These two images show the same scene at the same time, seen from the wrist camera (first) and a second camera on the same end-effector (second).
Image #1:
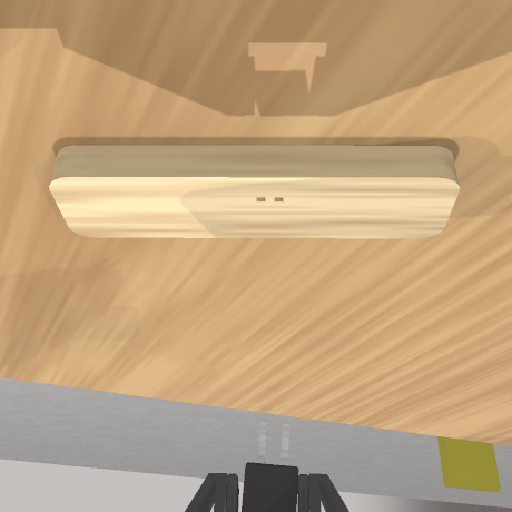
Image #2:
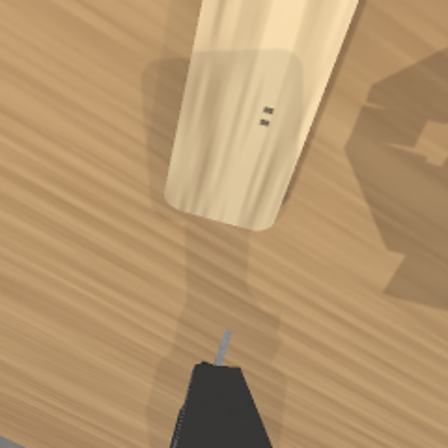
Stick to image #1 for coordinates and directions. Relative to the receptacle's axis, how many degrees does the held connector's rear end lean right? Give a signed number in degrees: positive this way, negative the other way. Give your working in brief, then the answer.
Tip at (275, 421)
10 mm back along its center line: (270, 493)
If it were straight, that would be at (275, 493)
The difference has a component of 4.8 px left
At about 6.71 px/mm, that's 4.8 / 6.71 = 0.7 mm
Its rear end leans asin(0.7 / 10) = 4° that way, so its tip points right
=> -4
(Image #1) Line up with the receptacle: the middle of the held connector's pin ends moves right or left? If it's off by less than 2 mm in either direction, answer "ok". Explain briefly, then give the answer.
Tip at (275, 421), receptacle at (269, 200)
Gap along the axis ≈ 40.6 mm
Pushed straight in, it lands at (276, 199)
Its miss has a component of 6.5 px right
Scale that way ≈ 5.09 px/mm
Offset = 6.5 / 5.09 = 1.3 mm
=> ok
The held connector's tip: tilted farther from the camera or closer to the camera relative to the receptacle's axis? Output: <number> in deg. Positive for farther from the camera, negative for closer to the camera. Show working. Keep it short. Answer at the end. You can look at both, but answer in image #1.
If it were straight, the held connector would be seen about 76° from end-on
It's seen about 83° from end-on
Its rear end leans 83 - 76 = 7° farther from the camera, so its tip points closer to the camera
=> -7
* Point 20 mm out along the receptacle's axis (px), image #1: (268, 297)
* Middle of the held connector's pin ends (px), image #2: (226, 338)
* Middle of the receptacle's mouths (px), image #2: (266, 117)
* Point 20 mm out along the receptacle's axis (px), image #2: (248, 210)
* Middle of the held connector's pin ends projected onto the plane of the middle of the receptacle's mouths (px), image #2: (266, 122)
